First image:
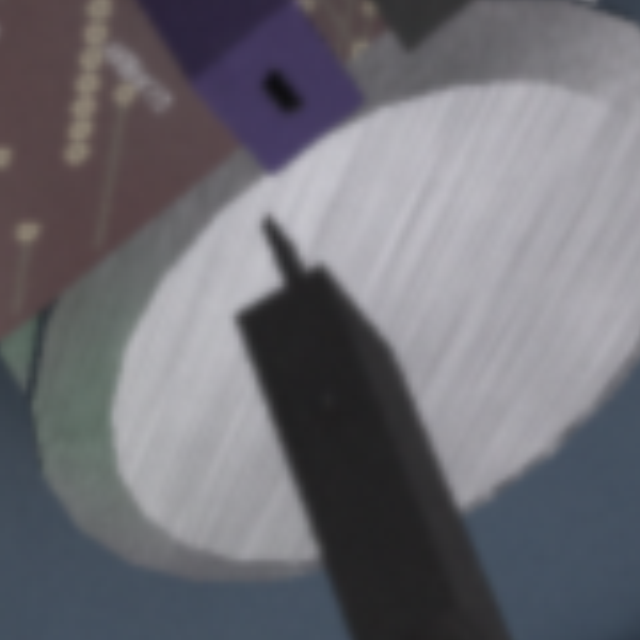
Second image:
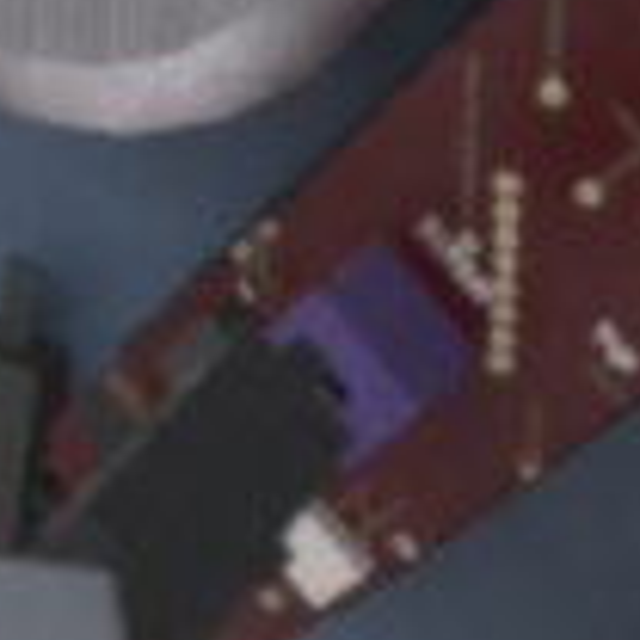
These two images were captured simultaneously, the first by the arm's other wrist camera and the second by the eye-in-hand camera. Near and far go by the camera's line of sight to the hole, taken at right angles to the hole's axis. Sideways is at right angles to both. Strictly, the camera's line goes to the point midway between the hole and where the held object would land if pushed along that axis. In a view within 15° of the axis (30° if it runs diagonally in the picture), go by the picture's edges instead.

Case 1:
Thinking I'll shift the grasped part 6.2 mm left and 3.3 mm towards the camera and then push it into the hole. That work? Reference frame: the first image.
No. That move goes the wrong way. Tilt the grasped part's rear end 8.3° right and 5.5° away from the camera, pivoting on its tip. Shift the grasped part 6.2 mm right and 3.3 mm towards the camera. Then push it straight in.
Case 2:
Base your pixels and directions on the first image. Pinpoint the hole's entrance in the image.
[281, 93]
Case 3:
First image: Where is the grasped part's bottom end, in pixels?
[277, 233]
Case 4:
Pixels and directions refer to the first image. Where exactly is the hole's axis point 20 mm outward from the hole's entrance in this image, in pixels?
[399, 270]
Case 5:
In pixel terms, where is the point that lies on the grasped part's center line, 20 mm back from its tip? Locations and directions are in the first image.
[350, 423]
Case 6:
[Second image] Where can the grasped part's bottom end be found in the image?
[313, 351]
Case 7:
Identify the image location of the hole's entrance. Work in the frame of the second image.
[329, 381]
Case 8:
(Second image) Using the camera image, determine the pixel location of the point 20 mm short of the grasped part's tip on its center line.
[226, 459]
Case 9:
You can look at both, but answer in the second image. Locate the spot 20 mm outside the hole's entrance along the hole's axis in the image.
[207, 481]
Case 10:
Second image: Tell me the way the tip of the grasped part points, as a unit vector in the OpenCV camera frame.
[0.45, -0.48, 0.75]
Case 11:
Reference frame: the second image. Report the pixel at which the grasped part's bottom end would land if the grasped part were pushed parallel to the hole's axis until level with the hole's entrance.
[360, 314]
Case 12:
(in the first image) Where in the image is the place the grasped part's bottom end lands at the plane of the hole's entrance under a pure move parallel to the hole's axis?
[233, 164]
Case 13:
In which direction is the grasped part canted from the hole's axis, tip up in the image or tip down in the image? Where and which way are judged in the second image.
up
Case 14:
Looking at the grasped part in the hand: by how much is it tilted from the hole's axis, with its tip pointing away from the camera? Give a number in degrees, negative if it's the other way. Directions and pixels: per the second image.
7.9
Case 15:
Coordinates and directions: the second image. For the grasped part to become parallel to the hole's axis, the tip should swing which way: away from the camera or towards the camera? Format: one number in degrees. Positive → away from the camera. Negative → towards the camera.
-7.9
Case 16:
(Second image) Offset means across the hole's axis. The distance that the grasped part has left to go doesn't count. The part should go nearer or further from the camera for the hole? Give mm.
Further, 6.5 mm.
